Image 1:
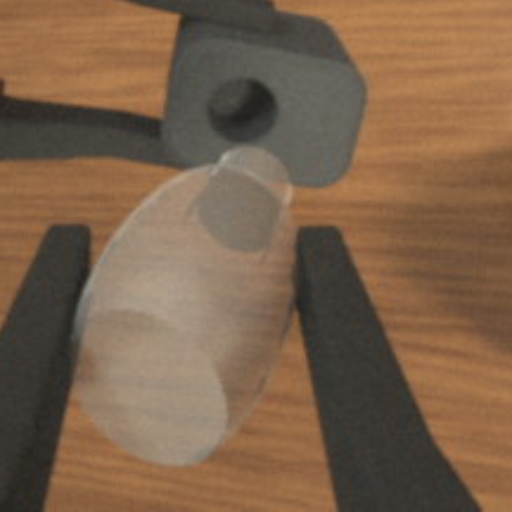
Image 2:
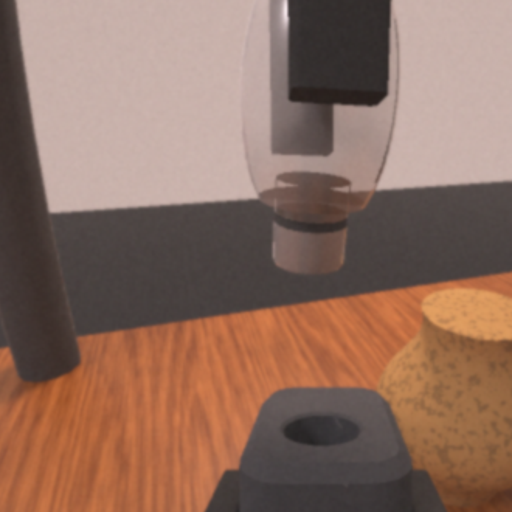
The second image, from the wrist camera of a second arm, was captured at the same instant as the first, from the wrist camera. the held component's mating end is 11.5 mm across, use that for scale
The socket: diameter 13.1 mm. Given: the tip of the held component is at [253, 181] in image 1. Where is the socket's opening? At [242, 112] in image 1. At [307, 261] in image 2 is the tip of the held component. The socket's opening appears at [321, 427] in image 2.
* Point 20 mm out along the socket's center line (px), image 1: [250, 167]
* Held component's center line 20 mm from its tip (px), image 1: [207, 268]
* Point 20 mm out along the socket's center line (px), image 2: [321, 310]
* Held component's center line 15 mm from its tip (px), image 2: [314, 168]
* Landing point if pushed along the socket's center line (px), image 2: [308, 428]
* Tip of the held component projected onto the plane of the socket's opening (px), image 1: [241, 100]
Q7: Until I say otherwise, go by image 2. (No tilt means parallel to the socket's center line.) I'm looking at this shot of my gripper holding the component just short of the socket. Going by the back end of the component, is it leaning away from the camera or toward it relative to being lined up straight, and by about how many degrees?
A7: Toward the camera, 20.0°
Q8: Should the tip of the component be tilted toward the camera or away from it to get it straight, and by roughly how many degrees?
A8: Toward the camera, 20.0°
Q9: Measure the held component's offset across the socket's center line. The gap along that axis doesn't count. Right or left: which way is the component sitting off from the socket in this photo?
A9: left
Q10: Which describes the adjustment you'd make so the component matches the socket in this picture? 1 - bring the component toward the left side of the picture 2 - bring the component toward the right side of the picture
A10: 2
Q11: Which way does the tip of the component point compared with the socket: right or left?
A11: Left
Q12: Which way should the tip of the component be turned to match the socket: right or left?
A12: Right
